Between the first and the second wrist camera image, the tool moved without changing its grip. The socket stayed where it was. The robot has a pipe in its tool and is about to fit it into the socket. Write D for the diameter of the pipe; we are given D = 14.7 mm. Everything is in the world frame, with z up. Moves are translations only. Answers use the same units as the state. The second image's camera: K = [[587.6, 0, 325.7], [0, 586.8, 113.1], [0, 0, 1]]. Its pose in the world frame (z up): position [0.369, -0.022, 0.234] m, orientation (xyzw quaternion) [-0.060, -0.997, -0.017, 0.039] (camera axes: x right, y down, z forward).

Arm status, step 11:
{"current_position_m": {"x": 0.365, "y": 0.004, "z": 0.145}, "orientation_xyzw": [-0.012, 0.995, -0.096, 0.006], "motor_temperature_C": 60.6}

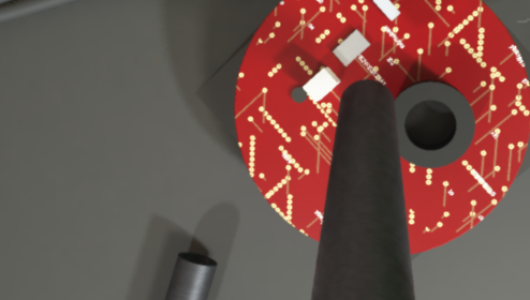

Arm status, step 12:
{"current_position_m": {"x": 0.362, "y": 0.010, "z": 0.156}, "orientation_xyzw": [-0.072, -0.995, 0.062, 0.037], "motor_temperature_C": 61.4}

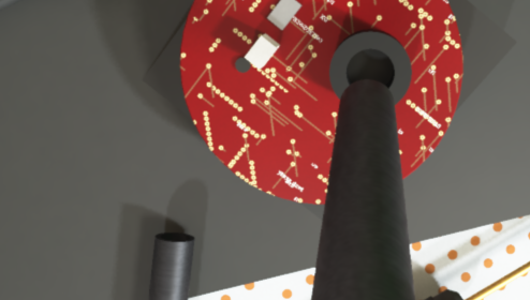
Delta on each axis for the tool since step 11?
{"x": -0.003, "y": 0.006, "z": 0.011}

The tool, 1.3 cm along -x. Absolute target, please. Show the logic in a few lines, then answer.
Now at {"x": 0.362, "y": 0.010, "z": 0.156}
Move by {"x": -0.013, "y": 0.000, "z": 0.000}
x: 0.362 - 0.013 = 0.349
y: 0.010 + 0.000 = 0.010
z: 0.156 + 0.000 = 0.156
Answer: {"x": 0.349, "y": 0.010, "z": 0.156}
